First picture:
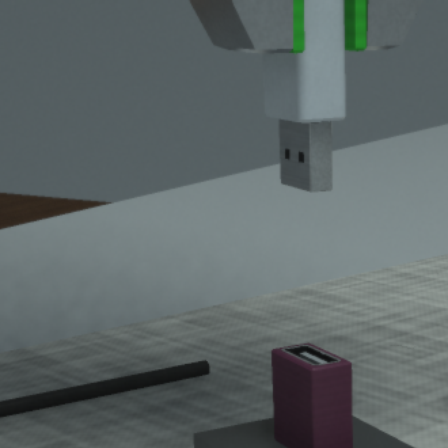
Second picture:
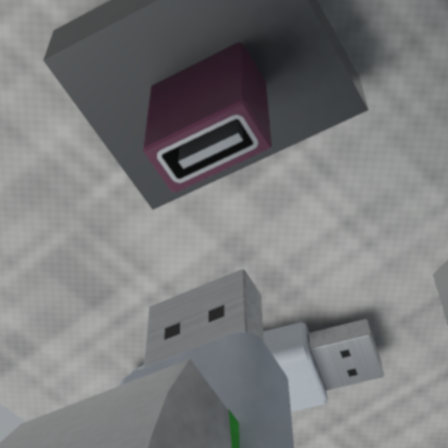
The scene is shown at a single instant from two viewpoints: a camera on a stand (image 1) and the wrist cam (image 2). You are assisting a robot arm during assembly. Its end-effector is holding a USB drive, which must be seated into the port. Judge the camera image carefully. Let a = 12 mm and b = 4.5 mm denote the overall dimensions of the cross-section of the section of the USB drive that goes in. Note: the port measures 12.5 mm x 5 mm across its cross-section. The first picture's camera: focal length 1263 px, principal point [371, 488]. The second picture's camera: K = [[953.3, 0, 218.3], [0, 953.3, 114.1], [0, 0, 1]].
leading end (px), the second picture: [204, 300]
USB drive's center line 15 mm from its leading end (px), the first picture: [304, 100]
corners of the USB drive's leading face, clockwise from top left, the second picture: [148, 305], [243, 266], [262, 294], [167, 332]
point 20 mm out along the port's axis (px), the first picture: [308, 249]
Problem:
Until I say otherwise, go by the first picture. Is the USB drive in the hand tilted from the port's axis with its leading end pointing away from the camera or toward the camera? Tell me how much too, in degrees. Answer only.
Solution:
0°
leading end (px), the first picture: [306, 187]
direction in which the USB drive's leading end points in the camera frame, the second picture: [0.00, -0.51, 0.86]
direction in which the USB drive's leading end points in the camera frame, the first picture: [0.01, 0.93, 0.37]
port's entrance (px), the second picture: [207, 149]
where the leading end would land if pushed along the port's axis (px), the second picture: [207, 149]
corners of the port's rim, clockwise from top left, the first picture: [283, 349], [306, 345], [339, 360], [315, 365]
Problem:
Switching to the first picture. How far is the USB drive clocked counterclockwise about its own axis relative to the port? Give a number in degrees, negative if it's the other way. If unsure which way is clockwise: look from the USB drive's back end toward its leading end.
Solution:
-1
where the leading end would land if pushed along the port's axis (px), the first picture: [310, 355]
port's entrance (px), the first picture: [310, 355]
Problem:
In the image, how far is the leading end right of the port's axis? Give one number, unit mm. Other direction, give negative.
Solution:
0.0
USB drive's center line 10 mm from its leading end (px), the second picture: [203, 366]
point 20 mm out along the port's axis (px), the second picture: [205, 238]
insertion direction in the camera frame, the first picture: [0.01, 0.93, 0.37]
